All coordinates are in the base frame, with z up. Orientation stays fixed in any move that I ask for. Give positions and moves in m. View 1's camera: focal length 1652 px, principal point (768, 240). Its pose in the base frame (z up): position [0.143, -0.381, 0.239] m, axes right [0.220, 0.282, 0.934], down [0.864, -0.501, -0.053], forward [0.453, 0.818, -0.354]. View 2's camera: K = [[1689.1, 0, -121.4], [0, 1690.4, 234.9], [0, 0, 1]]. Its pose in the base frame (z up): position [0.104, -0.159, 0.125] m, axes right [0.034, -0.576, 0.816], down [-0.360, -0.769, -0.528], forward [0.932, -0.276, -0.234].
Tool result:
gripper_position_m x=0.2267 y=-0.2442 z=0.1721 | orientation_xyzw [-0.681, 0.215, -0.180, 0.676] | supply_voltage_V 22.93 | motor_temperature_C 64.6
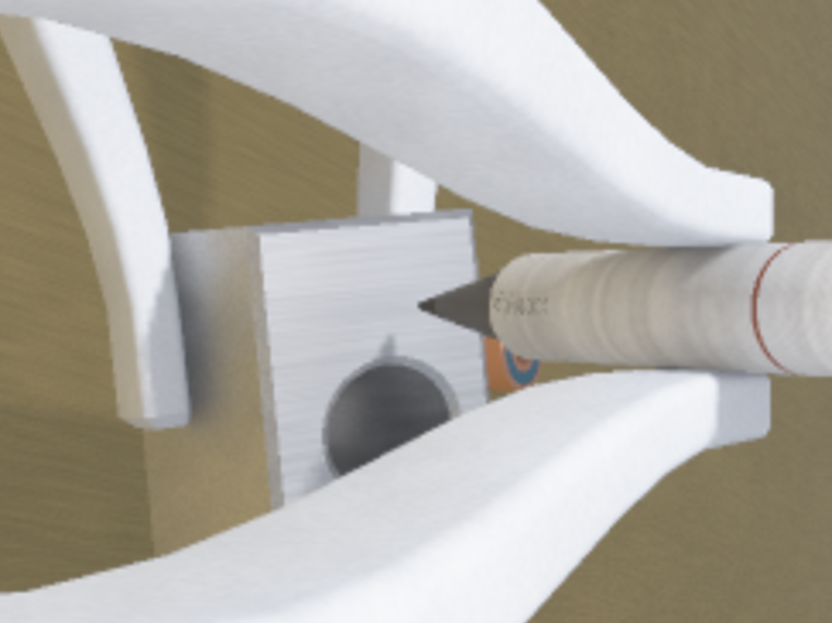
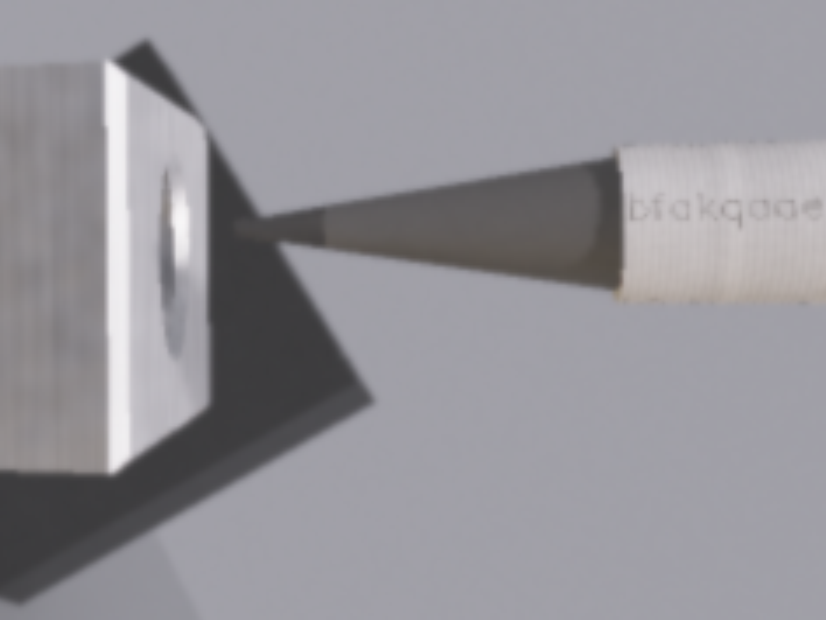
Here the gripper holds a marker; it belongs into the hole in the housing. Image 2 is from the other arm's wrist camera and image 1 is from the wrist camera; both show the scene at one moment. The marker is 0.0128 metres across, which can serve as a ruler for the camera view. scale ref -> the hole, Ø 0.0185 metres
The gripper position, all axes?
x=0.2267 y=-0.2442 z=0.1721
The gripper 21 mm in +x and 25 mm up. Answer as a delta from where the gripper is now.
x=0.0210 y=0.0000 z=0.0250
